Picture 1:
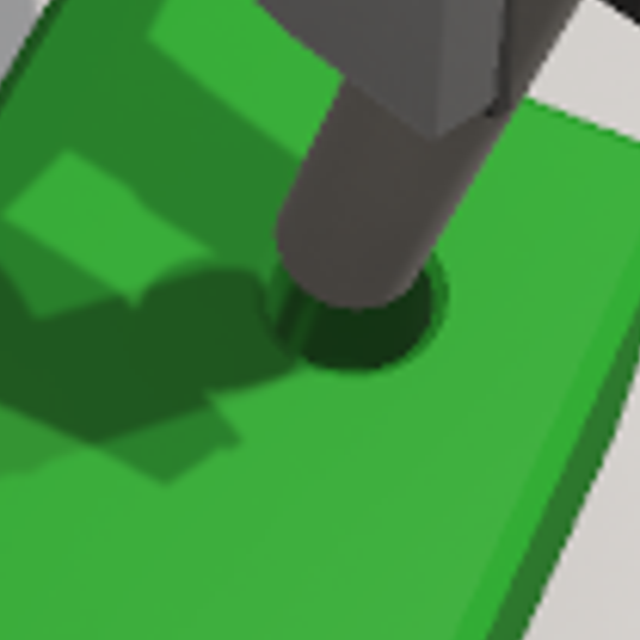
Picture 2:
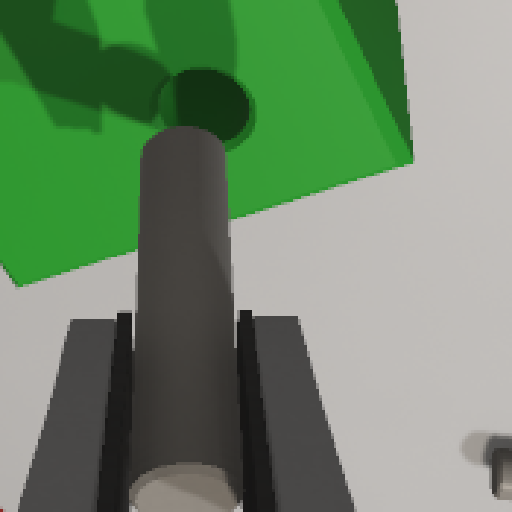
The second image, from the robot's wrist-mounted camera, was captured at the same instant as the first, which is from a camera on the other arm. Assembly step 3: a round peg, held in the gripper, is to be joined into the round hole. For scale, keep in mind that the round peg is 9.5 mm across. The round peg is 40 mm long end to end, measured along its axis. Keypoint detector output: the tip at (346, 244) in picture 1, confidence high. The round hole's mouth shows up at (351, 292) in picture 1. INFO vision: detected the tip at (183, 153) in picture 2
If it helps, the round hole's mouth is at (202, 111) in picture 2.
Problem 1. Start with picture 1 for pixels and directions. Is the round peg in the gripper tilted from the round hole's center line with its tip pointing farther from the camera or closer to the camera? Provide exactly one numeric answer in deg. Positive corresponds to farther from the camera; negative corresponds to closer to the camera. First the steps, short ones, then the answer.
Tip at (346, 244)
10 mm back along its center line: (388, 167)
If it were straight, that would be at (355, 160)
The difference has a component of 1.7 px closer to the camera
At about 14.47 px/mm, that's 1.7 / 14.47 = 0.1 mm
Its rear end leans asin(0.1 / 10) = 1° that way, so its tip points farther from the camera
Answer: 1
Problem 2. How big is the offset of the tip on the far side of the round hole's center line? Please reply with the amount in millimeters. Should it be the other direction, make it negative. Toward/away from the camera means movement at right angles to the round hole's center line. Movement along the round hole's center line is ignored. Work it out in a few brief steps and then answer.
Picture 1: tip at (346, 244), round hole at (351, 292)
Picture 2: tip at (183, 153), round hole at (202, 111)
Let g be the gap along the axis, d the offset away from picture 1's camera, and s the offset to the right in picture 1
s ≈ -0.6 mm
In picture 1 it looks 2.9 mm out along the axis: 0.49 g + 0.87 d = 2.9
In picture 2 it looks 5.0 mm out along the axis: 0.56 g - 0.67 d + 0.49 s = 5.0
Solving: g = 8.0 mm, d = -1.2 mm
Answer: -1.2
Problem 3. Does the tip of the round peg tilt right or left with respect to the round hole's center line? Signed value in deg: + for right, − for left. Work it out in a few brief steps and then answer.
Tip at (346, 244)
10 mm back along its center line: (388, 167)
If it were straight, that would be at (355, 160)
The difference has a component of 33.2 px right
At about 16.92 px/mm, that's 33.2 / 16.92 = 2.0 mm
Its rear end leans asin(2.0 / 10) = 12° that way, so its tip points left
Answer: -12
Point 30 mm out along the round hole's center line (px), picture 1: (381, 30)
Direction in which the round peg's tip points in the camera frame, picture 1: [-0.20, 0.39, 0.90]
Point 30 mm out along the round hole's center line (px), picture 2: (167, 288)
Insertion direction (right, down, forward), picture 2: [0.09, -0.49, 0.87]
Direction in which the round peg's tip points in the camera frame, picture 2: [-0.04, -0.61, 0.79]
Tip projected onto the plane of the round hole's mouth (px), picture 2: (192, 113)
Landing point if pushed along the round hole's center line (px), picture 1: (340, 306)
